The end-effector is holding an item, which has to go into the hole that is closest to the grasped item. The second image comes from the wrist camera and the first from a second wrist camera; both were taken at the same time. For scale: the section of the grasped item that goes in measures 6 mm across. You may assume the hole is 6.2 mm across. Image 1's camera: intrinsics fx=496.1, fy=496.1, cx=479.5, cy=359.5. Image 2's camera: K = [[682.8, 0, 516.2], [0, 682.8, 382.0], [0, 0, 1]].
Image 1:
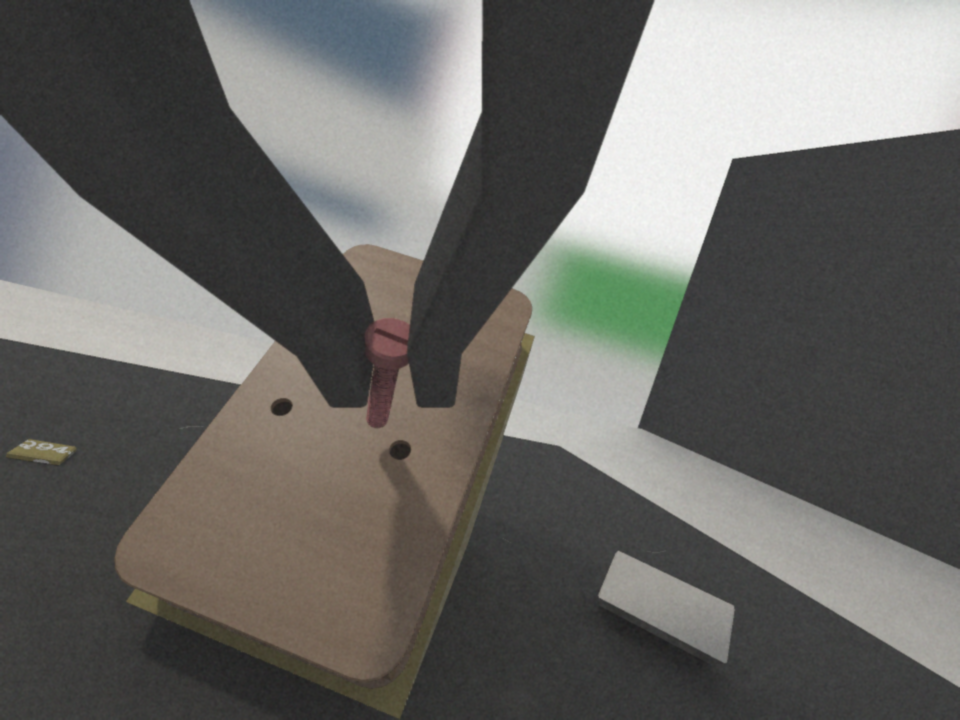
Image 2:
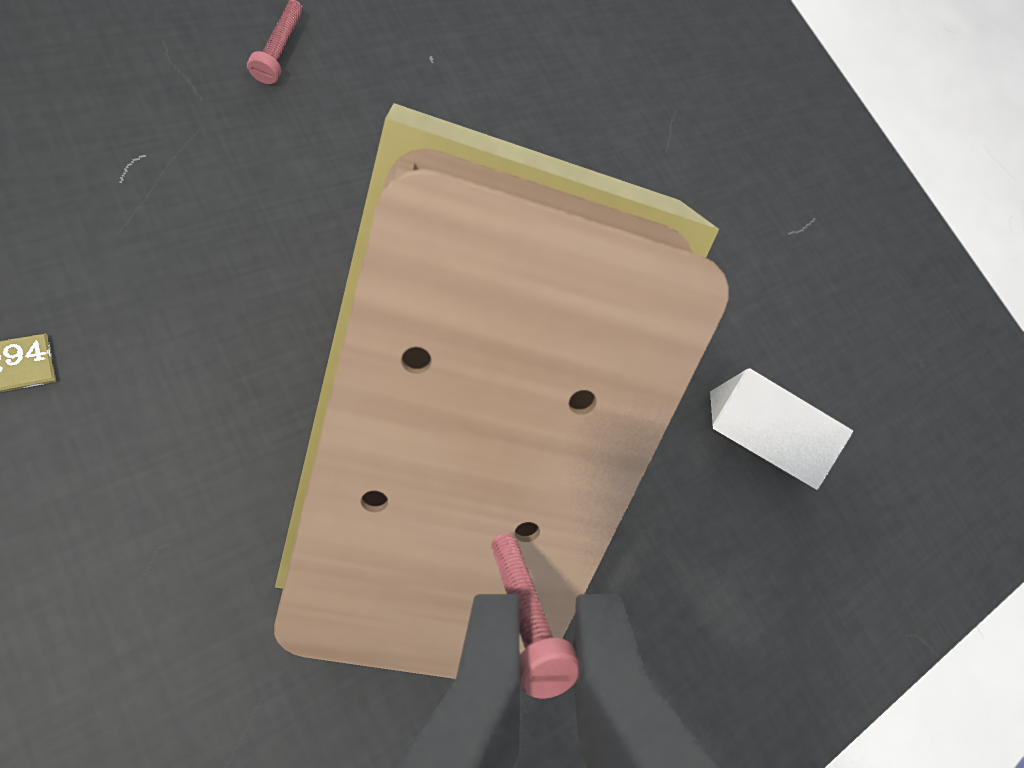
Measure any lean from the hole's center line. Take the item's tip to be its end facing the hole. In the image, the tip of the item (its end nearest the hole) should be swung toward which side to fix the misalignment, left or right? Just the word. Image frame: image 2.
right
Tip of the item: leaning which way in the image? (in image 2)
Left
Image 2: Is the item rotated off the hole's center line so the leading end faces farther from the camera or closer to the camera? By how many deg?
1° closer
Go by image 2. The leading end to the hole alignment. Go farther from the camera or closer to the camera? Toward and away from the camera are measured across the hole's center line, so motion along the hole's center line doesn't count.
Farther
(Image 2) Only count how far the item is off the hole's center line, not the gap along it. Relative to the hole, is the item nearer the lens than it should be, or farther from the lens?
Nearer
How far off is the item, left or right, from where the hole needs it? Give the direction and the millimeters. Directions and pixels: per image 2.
5.8 mm left
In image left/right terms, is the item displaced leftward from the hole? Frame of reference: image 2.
Yes
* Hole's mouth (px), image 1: x=400, y=449
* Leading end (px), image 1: x=377, y=419
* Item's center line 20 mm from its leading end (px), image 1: x=384, y=379
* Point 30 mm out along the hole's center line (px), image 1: x=396, y=392
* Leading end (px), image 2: x=503, y=542
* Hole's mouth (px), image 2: x=527, y=532
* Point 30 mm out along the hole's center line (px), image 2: x=544, y=629
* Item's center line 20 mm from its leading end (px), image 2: x=526, y=608
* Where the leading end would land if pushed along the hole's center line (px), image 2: x=500, y=518
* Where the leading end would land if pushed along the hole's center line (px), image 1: x=379, y=434
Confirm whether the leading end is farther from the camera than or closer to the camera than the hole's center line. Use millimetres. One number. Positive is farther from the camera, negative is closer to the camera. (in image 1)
5.7
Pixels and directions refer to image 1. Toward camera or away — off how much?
5.7 mm away from the camera.
